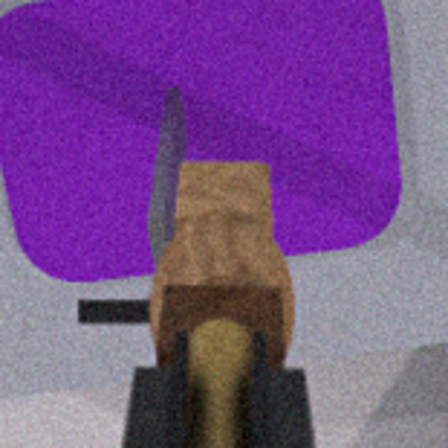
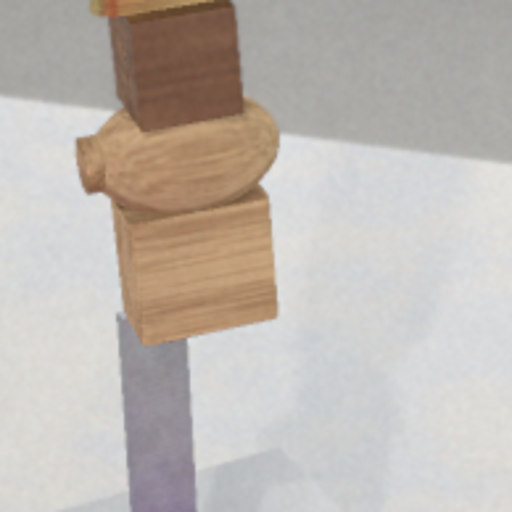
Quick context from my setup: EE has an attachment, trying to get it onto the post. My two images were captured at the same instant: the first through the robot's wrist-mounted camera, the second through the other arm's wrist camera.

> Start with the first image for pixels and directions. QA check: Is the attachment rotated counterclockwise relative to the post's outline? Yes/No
No
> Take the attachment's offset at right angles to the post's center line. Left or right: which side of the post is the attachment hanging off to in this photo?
right
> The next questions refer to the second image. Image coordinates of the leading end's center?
[200, 314]
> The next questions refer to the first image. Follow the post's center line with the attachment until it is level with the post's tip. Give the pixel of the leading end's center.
[224, 221]
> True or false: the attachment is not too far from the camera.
True
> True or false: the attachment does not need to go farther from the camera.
False
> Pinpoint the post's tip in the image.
[160, 253]
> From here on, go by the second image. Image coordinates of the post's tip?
[151, 307]
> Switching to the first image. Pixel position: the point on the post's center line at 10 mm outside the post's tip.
[157, 284]
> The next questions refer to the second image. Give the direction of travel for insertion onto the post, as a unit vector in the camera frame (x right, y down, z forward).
[0.02, 0.90, 0.43]
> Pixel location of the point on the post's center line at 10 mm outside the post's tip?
[146, 241]
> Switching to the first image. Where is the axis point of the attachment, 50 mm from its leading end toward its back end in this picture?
[219, 437]
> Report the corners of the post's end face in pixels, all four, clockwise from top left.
[146, 222], [163, 219], [174, 283], [158, 285]
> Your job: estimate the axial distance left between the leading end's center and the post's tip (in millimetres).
2 mm
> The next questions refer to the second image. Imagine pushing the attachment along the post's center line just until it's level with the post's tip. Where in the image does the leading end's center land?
[201, 329]
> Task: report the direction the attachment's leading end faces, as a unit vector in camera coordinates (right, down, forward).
[0.06, 0.90, 0.43]
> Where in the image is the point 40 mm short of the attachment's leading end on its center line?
[172, 30]
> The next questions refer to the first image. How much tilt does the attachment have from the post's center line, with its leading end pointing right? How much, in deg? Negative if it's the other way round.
0.1
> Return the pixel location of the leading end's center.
[224, 227]
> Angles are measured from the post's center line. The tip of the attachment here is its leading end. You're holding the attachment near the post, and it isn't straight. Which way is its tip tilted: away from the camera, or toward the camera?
toward
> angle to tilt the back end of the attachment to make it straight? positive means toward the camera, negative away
+2.4°
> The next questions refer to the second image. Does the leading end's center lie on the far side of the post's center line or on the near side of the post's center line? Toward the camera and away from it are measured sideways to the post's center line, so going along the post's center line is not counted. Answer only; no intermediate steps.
near side
